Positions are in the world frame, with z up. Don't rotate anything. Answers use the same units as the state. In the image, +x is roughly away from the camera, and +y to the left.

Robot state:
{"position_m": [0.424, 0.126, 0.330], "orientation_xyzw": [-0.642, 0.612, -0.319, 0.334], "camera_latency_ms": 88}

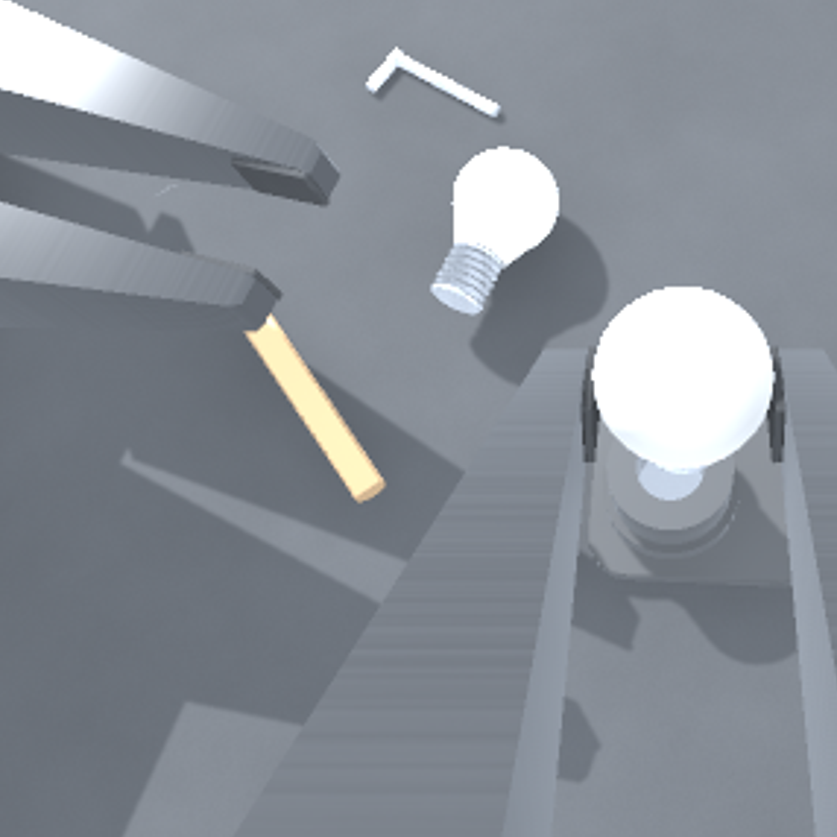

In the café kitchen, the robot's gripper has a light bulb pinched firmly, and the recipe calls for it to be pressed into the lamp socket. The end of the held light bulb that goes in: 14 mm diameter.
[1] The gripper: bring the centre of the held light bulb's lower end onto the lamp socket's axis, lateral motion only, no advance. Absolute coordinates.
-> [0.433, 0.129, 0.330]
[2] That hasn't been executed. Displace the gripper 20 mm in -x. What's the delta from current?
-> [-0.020, 0.000, 0.000]
